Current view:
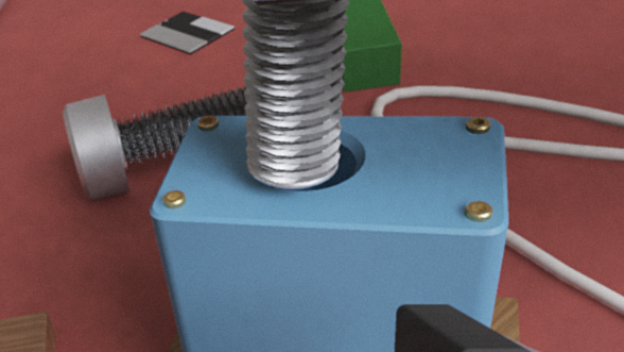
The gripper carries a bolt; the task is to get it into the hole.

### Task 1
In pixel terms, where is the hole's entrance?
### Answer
(307, 157)

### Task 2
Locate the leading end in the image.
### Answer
(292, 165)

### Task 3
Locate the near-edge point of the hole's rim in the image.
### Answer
(309, 185)

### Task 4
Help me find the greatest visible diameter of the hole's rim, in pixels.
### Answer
96

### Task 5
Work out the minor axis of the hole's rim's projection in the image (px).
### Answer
53

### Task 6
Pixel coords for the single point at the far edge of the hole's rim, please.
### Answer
(305, 131)

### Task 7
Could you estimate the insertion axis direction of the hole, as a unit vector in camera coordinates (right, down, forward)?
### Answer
[0.16, 0.72, 0.67]

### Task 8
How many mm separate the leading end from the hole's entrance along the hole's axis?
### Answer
3 mm

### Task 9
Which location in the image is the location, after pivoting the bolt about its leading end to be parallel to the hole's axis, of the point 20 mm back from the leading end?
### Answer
(286, 81)

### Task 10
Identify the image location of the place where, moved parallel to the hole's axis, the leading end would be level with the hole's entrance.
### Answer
(293, 176)

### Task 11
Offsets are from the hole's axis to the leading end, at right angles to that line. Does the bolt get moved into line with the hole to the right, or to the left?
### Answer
right

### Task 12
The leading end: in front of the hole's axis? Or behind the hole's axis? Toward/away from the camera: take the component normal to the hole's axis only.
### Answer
in front

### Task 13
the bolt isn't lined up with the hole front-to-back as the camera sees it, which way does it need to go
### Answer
back, away from the camera

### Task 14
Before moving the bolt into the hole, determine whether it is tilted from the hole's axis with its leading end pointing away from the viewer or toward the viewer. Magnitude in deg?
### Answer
3° toward

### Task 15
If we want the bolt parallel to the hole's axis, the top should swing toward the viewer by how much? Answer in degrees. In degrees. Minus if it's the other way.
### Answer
+3
